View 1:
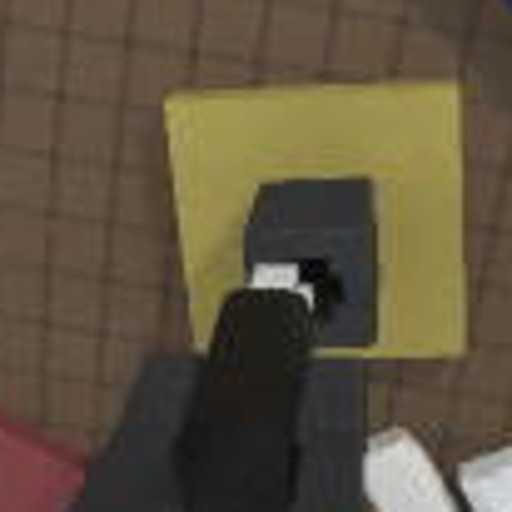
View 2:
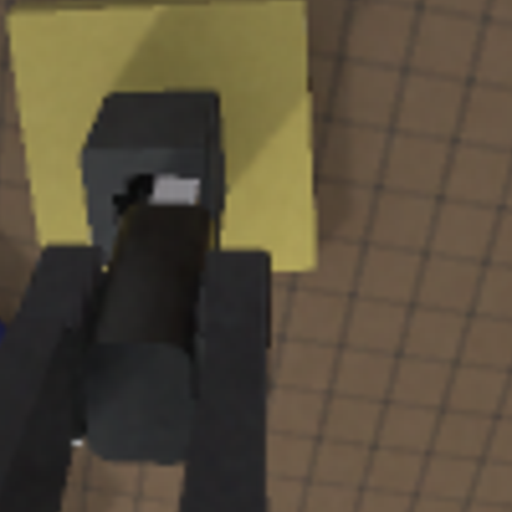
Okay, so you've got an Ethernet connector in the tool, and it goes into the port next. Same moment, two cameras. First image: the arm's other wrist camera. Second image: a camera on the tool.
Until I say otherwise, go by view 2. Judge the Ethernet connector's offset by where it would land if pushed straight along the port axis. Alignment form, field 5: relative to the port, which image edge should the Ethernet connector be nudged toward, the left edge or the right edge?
Left edge
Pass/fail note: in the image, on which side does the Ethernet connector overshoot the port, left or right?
Right
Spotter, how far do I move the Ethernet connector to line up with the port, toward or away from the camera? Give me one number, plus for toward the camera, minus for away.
-1.7 mm
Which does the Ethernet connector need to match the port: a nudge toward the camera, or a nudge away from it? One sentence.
It needs a nudge away from the camera.
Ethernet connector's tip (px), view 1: (278, 298)
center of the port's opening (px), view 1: (310, 292)
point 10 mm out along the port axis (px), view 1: (305, 320)
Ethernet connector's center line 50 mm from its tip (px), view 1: (239, 475)
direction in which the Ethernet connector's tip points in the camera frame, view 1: [0.00, -0.41, 0.91]
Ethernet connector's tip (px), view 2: (179, 210)
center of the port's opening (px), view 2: (149, 208)
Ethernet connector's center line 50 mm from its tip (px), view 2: (140, 396)
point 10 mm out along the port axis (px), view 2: (141, 238)
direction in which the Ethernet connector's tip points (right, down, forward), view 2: [0.00, -0.41, 0.91]
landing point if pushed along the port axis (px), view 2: (180, 206)
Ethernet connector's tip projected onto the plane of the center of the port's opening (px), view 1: (279, 294)
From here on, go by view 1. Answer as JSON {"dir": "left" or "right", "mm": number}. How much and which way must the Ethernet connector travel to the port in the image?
{"dir": "right", "mm": 4.9}
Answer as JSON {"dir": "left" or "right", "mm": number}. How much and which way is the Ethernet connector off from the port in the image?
{"dir": "left", "mm": 4.9}
